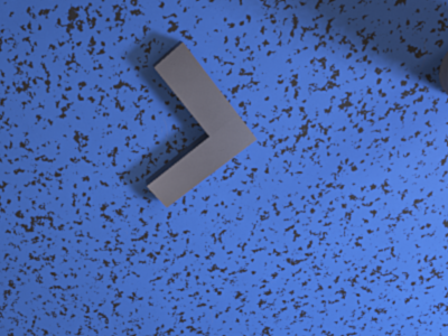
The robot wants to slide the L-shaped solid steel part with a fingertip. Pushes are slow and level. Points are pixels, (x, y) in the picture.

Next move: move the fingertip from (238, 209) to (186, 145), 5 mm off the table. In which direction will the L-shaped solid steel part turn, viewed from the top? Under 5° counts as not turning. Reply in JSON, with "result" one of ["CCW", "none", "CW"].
{"result": "CW"}
